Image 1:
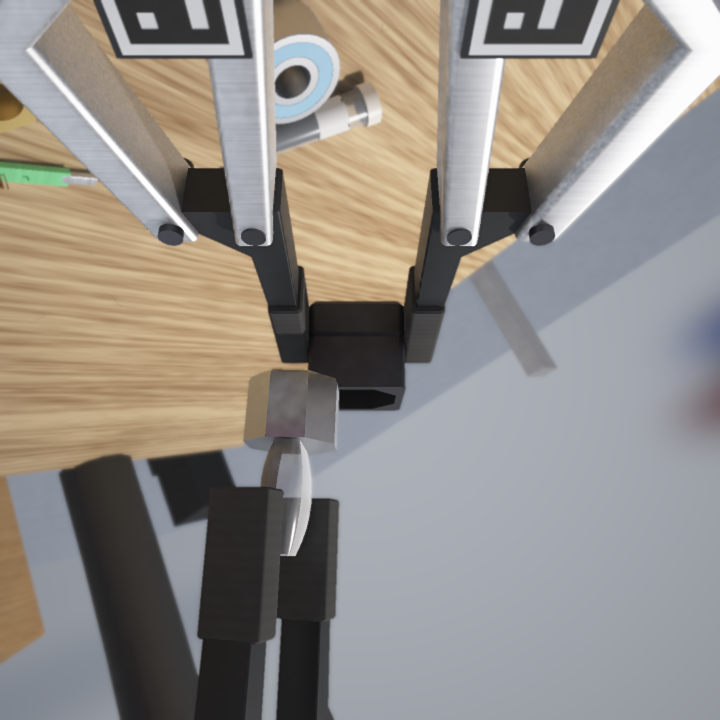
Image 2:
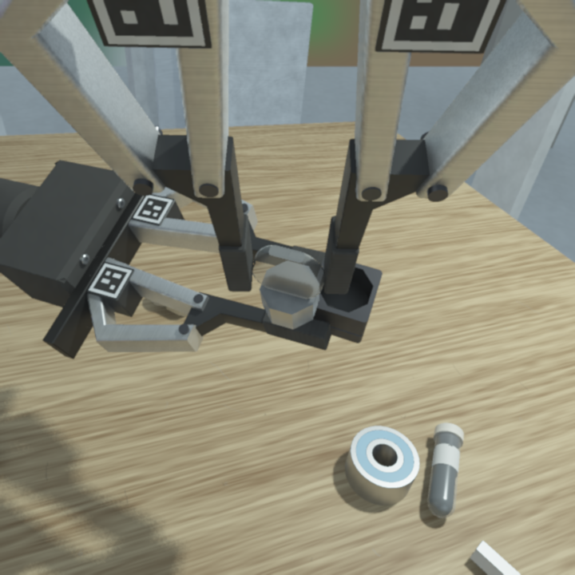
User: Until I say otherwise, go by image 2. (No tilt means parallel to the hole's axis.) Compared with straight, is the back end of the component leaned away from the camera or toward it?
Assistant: Toward the camera

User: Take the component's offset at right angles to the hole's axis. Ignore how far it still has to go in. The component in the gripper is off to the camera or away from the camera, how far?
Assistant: To the camera, 10 mm.

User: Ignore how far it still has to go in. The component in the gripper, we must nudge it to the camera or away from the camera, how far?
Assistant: Away from the camera, 10 mm.

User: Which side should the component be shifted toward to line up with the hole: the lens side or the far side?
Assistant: the far side

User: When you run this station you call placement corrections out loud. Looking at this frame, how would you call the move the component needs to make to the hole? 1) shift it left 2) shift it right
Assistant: 2

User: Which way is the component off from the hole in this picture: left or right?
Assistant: left
